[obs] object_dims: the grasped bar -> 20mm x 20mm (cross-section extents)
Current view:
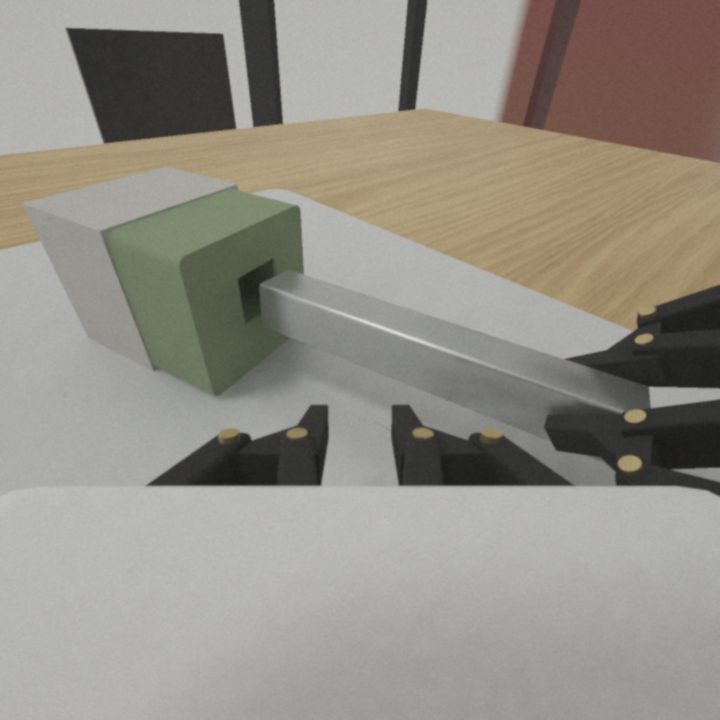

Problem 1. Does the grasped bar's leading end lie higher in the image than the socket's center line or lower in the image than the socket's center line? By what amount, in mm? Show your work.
Leading end at [276, 298], socket at [260, 291]
Gap along the axis ≈ 8.5 mm
Pushed straight in, it lands at [260, 292]
Its miss has a component of 0.6 px down in the image
Scale that way ≈ 2.32 px/mm
Offset = 0.6 / 2.32 = 0.3 mm
So: Lower, 0.3 mm

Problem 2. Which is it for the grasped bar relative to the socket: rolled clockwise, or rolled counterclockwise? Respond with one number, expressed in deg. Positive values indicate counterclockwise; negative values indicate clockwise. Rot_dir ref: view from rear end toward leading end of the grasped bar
-5

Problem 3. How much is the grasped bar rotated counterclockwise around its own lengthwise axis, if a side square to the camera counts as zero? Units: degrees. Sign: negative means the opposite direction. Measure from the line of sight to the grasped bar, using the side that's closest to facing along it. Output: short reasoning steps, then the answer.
Across its leading end, its midline runs from [275, 276] to [277, 318]
Square to the camera, that would run from [284, 275] to [268, 320]
So it's rolled about 33° counterclockwise
So: 33

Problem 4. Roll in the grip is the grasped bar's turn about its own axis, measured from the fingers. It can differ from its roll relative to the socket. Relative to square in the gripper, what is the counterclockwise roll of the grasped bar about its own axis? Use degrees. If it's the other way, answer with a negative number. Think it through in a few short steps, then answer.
Across its leading end, its midline runs from [275, 276] to [277, 318]
Square in the fingers, that would run from [272, 278] to [280, 316]
So it's rolled about 12° clockwise
So: -12

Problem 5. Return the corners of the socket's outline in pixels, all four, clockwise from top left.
[238, 279], [273, 259], [278, 302], [246, 324]

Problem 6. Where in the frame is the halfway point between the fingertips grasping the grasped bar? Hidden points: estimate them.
[560, 402]

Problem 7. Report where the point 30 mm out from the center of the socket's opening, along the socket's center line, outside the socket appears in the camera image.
[318, 312]

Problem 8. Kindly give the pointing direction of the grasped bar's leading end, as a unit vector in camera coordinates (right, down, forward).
[-0.87, -0.34, 0.36]

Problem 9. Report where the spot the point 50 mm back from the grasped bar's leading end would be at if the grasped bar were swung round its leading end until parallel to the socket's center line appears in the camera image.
[380, 336]
